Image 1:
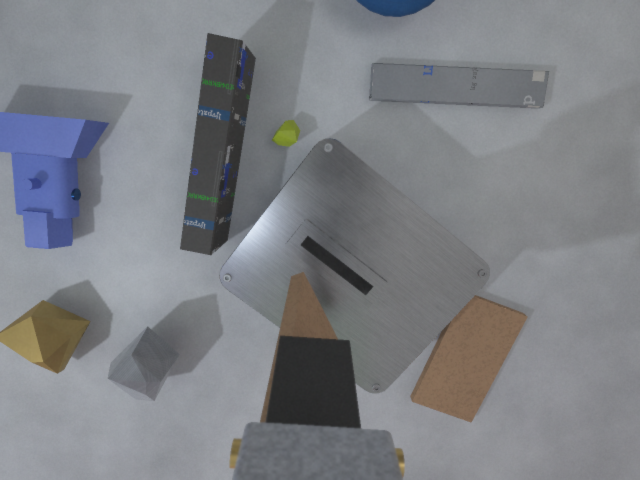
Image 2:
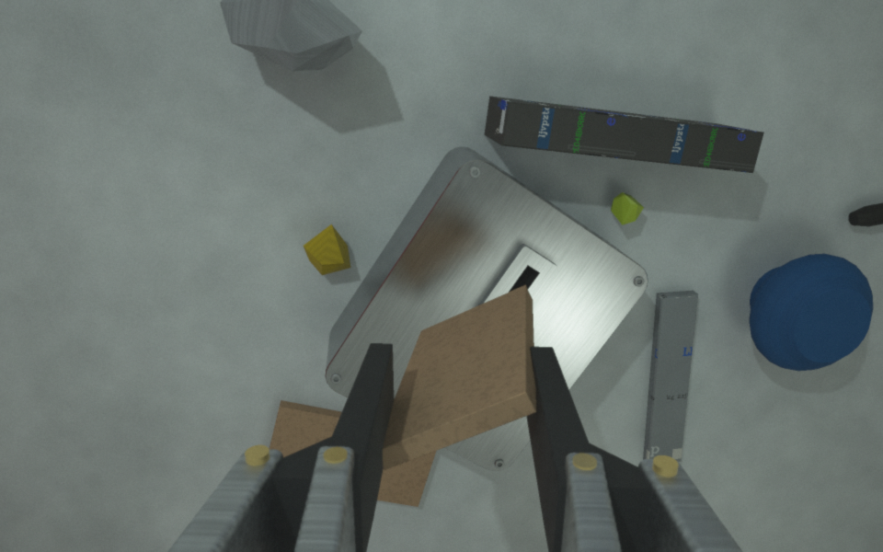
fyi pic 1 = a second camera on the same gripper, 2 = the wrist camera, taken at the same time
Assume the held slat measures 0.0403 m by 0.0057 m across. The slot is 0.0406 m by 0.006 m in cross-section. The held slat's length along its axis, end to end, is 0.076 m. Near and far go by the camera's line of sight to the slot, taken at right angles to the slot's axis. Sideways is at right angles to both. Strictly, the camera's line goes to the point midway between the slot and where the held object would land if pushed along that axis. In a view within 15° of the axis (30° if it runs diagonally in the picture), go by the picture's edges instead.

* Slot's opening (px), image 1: (337, 266)
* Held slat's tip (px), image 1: (316, 310)
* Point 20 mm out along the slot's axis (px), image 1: (338, 278)
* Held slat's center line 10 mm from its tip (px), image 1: (315, 325)
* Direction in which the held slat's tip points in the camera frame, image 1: [0.05, -0.45, 0.89]
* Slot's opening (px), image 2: (503, 311)
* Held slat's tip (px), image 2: (475, 315)
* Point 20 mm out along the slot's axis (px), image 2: (515, 332)
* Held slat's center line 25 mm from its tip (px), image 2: (470, 344)
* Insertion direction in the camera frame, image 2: [-0.12, -0.32, 0.94]
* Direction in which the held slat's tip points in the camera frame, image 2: [0.12, -0.31, 0.94]
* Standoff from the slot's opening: 22.2 mm
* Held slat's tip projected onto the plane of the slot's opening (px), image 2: (466, 293)
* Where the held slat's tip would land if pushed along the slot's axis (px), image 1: (317, 293)
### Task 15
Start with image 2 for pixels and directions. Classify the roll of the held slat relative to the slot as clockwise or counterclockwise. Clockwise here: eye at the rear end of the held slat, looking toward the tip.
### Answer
Clockwise
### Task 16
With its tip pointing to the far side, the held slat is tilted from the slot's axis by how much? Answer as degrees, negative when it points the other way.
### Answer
7
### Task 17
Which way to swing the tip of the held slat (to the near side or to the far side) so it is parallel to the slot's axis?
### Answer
Near side
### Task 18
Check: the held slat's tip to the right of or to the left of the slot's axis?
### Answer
Left
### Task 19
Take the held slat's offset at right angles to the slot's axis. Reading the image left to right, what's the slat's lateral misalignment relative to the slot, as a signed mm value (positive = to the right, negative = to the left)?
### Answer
-9.5 mm
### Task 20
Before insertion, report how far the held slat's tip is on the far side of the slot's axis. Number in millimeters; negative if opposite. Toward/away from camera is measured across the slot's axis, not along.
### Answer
-13.9
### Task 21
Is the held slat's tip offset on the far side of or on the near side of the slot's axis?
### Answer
Near side
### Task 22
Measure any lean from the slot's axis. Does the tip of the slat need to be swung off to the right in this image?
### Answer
No.
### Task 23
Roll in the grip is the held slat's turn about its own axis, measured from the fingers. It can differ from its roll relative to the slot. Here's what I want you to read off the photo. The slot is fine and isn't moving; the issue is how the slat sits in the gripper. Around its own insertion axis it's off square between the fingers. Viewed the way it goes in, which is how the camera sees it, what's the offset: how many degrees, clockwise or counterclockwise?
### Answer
28 degrees counterclockwise
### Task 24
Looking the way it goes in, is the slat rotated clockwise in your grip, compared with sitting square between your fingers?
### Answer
No
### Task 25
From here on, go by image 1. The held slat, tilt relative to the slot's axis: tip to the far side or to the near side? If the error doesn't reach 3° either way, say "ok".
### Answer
Near side
